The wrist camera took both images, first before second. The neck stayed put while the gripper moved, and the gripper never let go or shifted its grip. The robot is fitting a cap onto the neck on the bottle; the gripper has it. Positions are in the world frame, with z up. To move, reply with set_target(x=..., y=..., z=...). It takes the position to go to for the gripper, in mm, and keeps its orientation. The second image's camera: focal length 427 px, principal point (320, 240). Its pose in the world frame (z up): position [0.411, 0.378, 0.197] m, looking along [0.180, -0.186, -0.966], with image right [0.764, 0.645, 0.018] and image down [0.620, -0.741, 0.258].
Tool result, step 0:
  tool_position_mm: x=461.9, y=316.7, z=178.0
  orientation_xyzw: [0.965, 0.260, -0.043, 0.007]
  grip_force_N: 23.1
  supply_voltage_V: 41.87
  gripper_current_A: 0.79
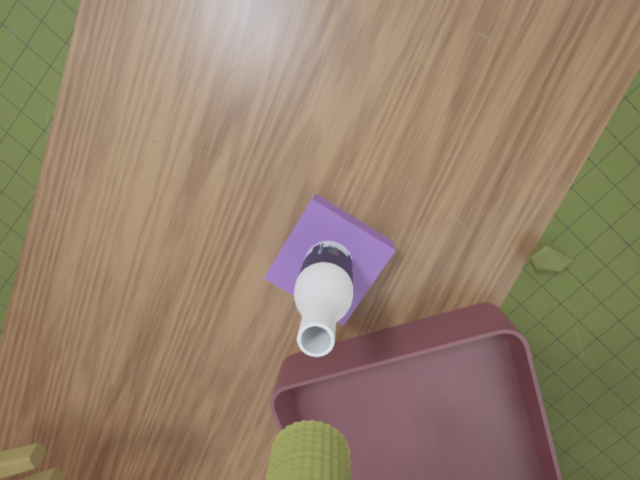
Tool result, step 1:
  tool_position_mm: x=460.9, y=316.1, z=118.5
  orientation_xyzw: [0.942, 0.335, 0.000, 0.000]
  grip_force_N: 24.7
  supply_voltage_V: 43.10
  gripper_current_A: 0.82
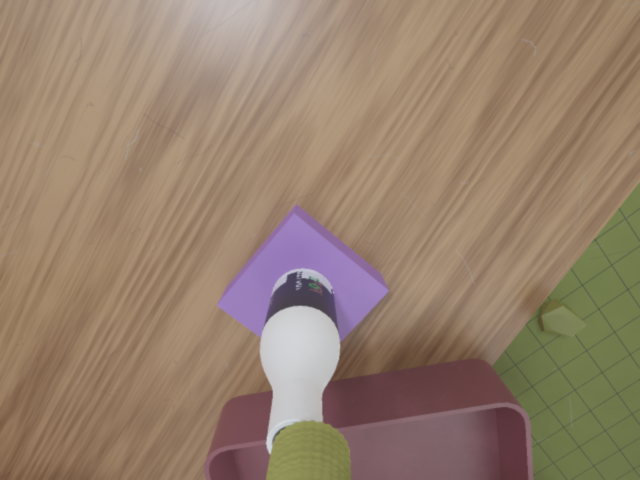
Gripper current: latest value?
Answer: 0.82 A
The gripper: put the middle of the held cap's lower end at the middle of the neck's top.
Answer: set_target(x=458.9, y=312.0, z=113.1)
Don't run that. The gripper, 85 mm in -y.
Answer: set_target(x=460.9, y=231.1, z=118.5)
